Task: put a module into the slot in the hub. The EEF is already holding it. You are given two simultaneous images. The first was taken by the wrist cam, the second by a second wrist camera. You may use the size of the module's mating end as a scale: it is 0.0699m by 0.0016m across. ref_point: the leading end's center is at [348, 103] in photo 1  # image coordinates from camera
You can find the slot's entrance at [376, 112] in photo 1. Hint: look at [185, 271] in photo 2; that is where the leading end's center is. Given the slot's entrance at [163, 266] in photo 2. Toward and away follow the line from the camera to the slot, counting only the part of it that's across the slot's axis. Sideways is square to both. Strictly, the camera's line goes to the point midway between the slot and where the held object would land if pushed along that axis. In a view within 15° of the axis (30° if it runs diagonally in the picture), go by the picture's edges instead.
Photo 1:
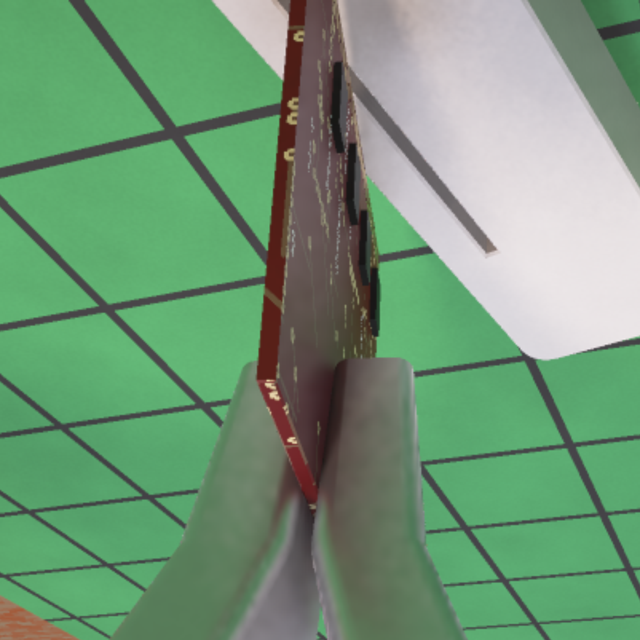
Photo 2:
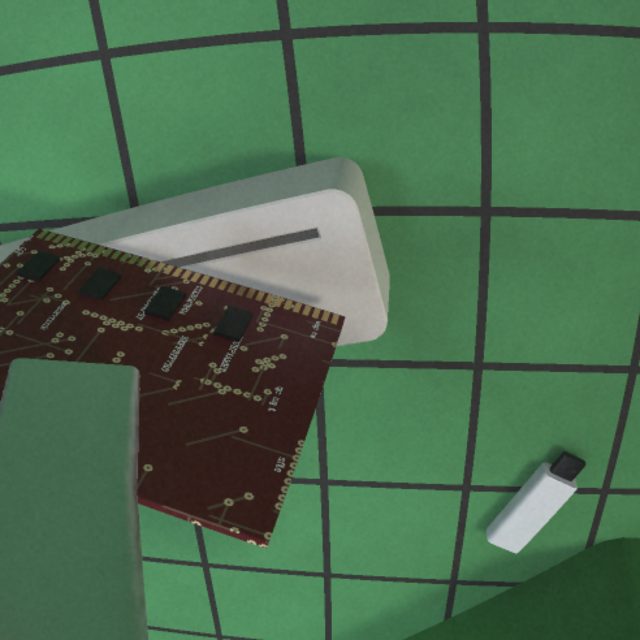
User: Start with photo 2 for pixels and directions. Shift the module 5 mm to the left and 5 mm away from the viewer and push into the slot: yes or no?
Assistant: No. Tilt the module's back end 3° to the right and 4° toward the viewer, pivoting on its leading end. Twist it 28° anticlockwise, as seen from its back end. Then make that move, and slide it straight in.
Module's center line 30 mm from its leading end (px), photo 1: [339, 289]
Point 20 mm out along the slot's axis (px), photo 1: [363, 218]
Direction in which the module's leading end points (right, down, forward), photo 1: [-0.01, -0.88, 0.47]
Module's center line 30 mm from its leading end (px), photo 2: [129, 350]
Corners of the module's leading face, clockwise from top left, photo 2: [44, 229], [339, 314], [337, 320], [44, 235]
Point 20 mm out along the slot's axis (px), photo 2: [135, 312]
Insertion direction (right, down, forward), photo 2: [0.28, -0.56, 0.78]
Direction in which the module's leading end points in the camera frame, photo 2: [0.36, -0.58, 0.73]
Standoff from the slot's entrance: 5 mm
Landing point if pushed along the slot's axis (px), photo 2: [190, 262]
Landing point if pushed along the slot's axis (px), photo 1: [351, 80]

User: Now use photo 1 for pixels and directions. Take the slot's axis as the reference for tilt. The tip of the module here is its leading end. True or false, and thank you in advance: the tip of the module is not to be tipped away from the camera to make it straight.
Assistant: False

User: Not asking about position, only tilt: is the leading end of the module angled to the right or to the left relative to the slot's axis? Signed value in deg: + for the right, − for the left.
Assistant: -4

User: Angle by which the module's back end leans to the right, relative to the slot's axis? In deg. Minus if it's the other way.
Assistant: 4
